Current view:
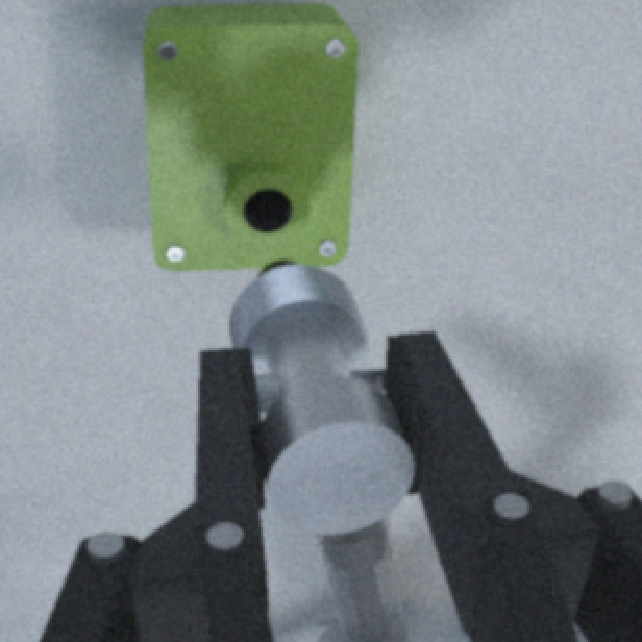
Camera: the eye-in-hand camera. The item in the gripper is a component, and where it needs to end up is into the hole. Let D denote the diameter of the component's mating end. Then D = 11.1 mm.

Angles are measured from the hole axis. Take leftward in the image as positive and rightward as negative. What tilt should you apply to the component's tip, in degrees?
-2°
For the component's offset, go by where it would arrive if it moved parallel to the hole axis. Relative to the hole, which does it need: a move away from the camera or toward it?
toward
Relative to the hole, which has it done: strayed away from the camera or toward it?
away
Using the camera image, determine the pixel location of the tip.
[281, 281]
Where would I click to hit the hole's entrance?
[267, 211]
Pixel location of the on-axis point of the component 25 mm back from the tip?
[300, 345]
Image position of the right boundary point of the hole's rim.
[292, 205]
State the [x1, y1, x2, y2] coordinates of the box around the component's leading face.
[256, 259, 305, 303]
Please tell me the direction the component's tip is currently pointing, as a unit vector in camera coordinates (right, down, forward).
[-0.07, -0.52, 0.85]
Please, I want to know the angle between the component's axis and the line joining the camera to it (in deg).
30
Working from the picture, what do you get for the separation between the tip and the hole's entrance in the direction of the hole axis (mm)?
26.2
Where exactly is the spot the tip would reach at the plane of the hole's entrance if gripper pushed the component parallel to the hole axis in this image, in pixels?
[268, 228]
